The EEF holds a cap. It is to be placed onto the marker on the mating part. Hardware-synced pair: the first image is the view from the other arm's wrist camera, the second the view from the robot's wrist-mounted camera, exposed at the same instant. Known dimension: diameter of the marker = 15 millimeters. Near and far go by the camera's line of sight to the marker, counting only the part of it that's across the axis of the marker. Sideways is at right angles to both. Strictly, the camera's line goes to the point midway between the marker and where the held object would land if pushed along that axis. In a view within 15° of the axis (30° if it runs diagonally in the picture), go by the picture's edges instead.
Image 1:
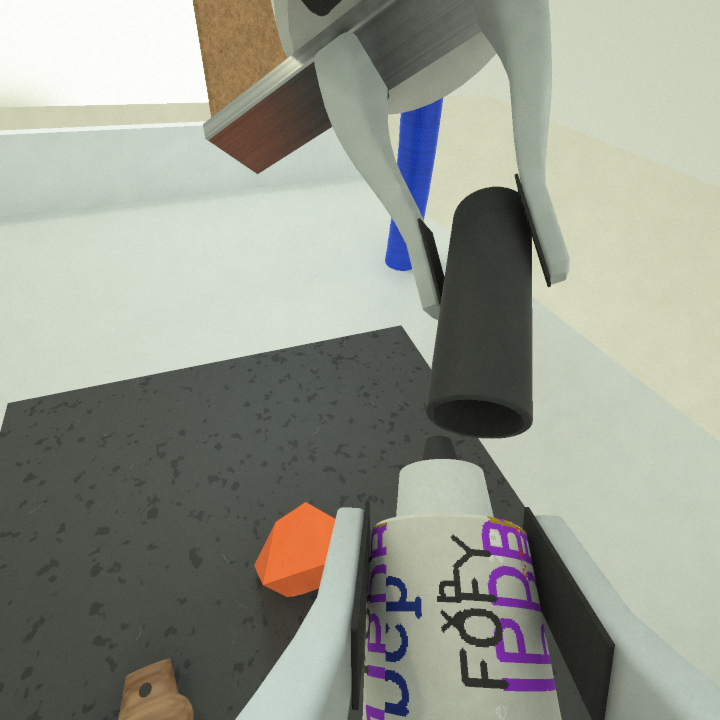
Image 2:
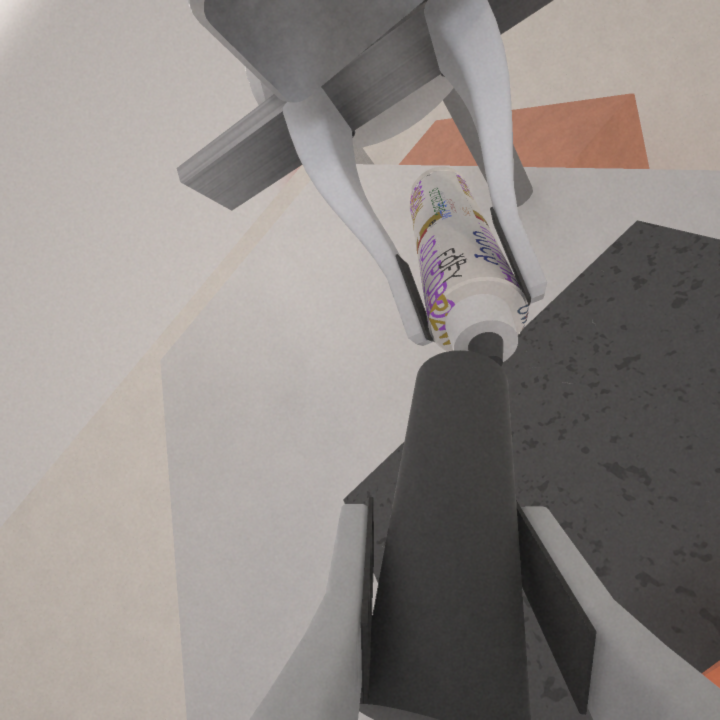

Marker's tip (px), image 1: [438, 441]
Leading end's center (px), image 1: [476, 419]
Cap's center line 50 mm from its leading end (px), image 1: [490, 226]
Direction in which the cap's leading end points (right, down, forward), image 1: [-0.21, 0.85, -0.49]
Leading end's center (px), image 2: [460, 383]
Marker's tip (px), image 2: [491, 364]
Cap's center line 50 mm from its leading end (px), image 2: [441, 703]
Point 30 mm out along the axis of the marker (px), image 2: [535, 500]
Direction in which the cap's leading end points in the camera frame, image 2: [0.23, -0.65, 0.72]
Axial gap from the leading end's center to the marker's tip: 3.7 mm
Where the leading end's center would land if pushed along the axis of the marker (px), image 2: [457, 371]
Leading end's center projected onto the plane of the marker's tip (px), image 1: [479, 439]

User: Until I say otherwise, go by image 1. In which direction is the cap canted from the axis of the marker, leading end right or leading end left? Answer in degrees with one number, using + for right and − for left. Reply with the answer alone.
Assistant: -11

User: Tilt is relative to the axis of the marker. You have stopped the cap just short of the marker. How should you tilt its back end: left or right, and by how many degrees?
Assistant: Left, 11°

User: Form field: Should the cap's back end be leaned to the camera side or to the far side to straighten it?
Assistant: The back end should be leaned 3° to the far side.

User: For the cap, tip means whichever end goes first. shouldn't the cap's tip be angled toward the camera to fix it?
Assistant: yes
